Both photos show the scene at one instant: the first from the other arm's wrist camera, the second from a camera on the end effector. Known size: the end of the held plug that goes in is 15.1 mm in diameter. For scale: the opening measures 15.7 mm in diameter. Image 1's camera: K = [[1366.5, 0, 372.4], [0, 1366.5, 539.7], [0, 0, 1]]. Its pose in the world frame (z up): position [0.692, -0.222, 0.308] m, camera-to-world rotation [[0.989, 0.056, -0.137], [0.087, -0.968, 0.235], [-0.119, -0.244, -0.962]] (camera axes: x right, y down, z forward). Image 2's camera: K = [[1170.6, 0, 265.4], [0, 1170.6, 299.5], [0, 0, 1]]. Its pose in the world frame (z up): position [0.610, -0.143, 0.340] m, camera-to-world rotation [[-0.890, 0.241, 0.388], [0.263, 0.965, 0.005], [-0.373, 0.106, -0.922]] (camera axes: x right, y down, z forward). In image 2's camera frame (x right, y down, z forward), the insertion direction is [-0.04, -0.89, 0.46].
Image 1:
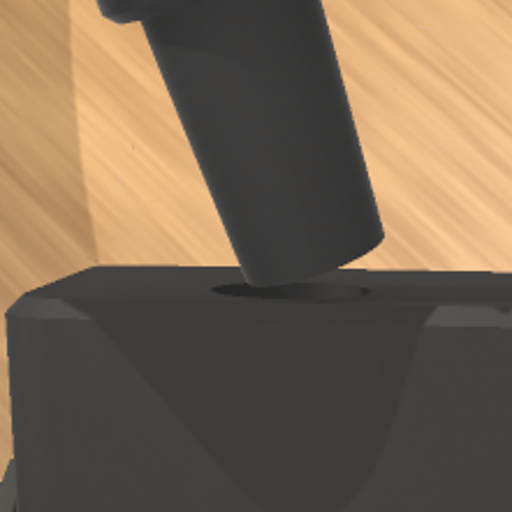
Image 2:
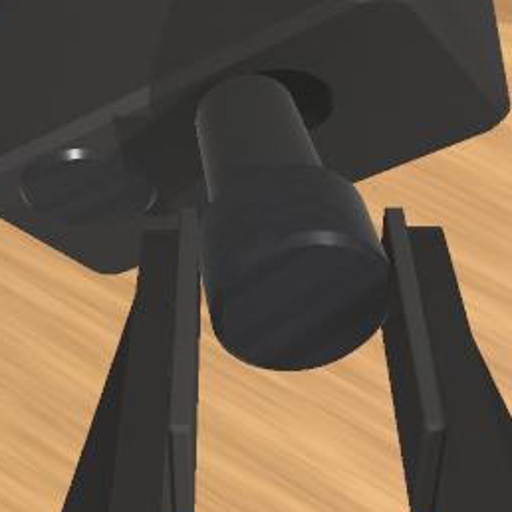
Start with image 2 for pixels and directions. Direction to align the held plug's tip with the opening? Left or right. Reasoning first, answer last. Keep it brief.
Tip at (245, 117), opening at (278, 104)
Gap along the axis ≈ 3.6 mm
Pushed straight in, it lands at (244, 96)
Its miss has a component of 33.0 px left
Scale that way ≈ 7.27 px/mm
Offset = 33.0 / 7.27 = 4.5 mm
Answer: right
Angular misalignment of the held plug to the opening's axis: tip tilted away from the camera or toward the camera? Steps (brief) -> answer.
If it were straight, the held plug would be seen about 54° from end-on
It's seen about 35° from end-on
Its back end leans 54 - 35 = 19° toward the camera, so its tip points away from the camera
Answer: away
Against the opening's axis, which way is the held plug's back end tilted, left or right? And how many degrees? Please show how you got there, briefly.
Tip at (245, 117)
30 mm back along its center line: (289, 260)
If it were straight, that would be at (253, 315)
The difference has a component of 39.0 px right
At about 8.32 px/mm, that's 39.0 / 8.32 = 4.7 mm
Its back end leans asin(4.7 / 30) = 9° that way, so its tip points left
Answer: 9° right
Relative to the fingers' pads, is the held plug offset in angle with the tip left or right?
left
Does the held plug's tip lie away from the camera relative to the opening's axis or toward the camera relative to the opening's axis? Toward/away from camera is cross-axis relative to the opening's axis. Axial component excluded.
toward
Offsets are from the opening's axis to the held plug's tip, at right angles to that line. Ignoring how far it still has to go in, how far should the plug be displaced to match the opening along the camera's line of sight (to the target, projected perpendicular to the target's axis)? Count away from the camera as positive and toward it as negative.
+2.3 mm
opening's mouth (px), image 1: (291, 290)
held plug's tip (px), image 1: (315, 256)
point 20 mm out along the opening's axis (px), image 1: (291, 72)
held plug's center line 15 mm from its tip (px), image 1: (260, 97)
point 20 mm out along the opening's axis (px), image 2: (285, 229)
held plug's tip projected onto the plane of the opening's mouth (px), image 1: (314, 295)
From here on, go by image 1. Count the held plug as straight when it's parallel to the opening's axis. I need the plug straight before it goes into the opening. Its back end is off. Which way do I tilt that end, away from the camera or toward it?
Away from the camera.
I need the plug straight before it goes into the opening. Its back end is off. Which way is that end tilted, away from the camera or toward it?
Toward the camera.
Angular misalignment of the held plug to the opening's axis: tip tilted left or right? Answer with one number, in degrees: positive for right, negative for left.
19
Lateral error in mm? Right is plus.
2.2 mm
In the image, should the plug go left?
Yes
